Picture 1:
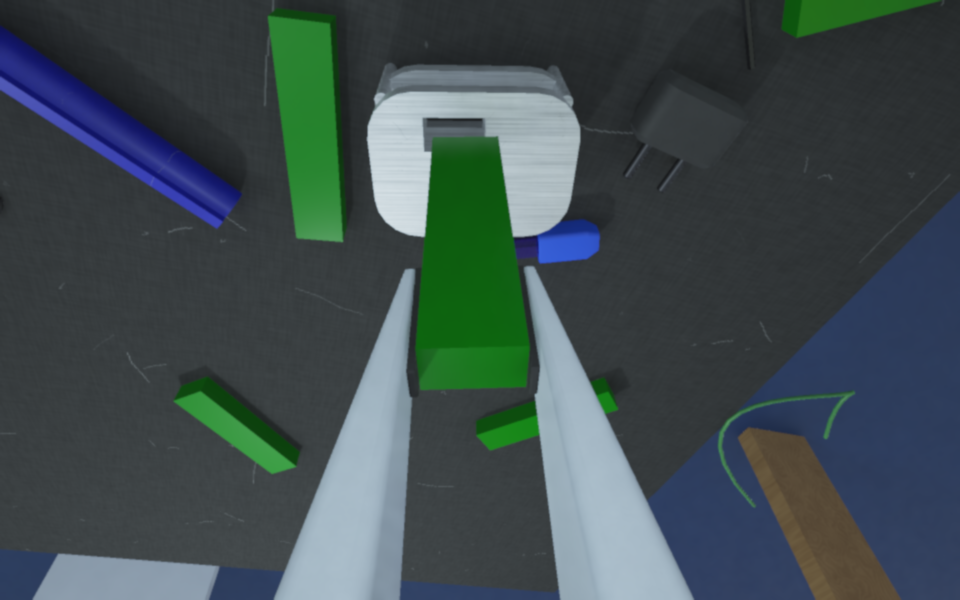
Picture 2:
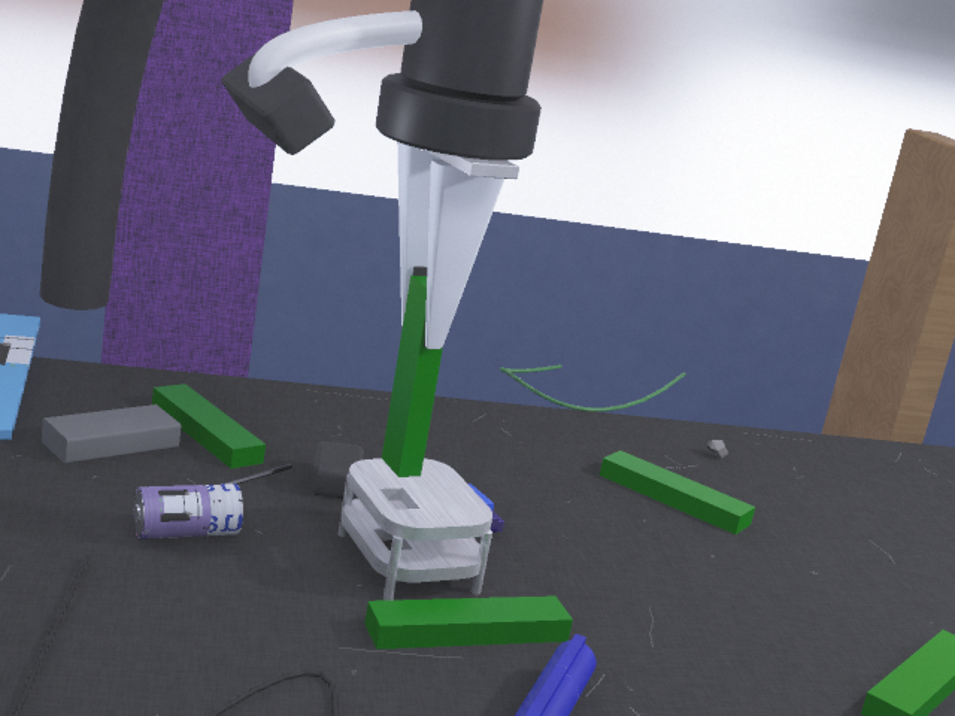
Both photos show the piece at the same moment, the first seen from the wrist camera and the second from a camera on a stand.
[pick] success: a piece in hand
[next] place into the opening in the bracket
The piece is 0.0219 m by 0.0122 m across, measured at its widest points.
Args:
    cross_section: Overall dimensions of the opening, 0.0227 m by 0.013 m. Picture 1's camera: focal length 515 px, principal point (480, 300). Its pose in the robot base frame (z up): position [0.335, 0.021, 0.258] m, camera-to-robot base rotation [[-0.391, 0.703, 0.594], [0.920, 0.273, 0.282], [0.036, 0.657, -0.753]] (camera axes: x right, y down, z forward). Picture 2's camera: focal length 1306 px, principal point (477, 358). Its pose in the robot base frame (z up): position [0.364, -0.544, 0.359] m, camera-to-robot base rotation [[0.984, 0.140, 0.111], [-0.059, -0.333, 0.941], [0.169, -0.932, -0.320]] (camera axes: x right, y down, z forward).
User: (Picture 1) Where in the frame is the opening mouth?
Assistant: (454, 135)

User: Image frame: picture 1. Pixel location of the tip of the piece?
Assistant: (465, 153)

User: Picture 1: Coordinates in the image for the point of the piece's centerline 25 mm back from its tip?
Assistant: (467, 190)

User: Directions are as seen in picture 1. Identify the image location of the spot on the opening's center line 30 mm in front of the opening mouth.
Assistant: (454, 174)

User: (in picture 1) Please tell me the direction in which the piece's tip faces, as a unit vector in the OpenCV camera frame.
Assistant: [-0.04, -0.66, 0.75]

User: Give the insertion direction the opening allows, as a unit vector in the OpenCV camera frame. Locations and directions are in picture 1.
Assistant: [-0.04, -0.66, 0.75]

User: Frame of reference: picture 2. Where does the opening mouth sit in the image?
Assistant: (399, 498)

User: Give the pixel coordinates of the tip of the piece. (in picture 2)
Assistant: (400, 467)

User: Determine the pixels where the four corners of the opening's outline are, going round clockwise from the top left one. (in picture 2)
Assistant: (379, 489), (403, 488), (420, 508), (395, 509)

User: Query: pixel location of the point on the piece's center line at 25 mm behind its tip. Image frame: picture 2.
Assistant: (408, 421)

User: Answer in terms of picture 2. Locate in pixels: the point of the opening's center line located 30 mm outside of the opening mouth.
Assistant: (408, 444)

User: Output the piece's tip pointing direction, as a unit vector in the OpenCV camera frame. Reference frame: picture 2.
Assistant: [-0.17, 0.93, 0.32]

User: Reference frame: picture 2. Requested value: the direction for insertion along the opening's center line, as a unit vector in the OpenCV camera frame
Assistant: [-0.17, 0.93, 0.32]

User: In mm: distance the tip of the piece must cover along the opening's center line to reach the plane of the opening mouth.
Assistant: 15.5 mm

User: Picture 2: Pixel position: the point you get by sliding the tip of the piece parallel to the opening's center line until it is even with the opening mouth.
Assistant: (396, 495)

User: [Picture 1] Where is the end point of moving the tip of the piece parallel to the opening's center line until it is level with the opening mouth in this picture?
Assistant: (465, 135)

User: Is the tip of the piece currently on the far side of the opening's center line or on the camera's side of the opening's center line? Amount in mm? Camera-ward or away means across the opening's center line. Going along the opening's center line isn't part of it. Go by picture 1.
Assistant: 0.1 mm to the camera's side

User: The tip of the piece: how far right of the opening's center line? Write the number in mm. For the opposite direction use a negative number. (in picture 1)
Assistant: 3.9

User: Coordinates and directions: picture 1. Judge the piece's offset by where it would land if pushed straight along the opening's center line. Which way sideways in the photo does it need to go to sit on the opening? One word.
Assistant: left

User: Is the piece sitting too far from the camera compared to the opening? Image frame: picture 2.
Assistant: Yes

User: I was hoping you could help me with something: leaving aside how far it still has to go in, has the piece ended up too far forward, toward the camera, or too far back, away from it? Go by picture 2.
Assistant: back
